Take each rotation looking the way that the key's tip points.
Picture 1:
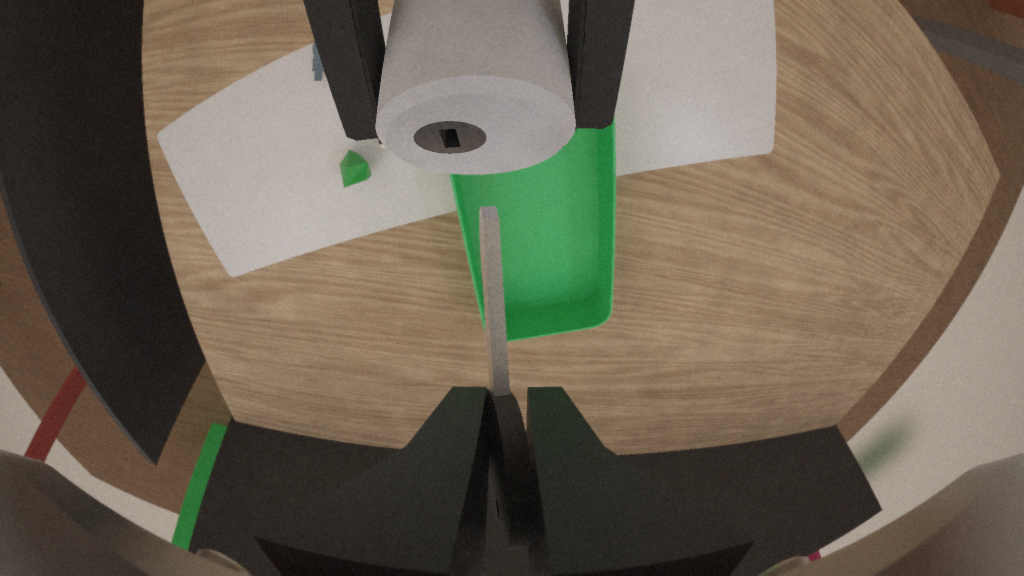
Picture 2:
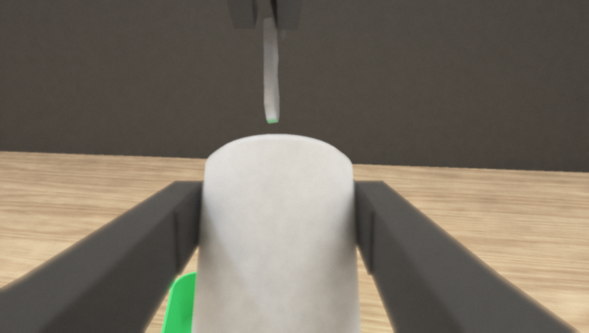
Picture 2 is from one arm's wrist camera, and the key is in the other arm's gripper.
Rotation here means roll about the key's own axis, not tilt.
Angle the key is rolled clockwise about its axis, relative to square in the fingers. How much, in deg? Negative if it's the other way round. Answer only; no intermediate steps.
11
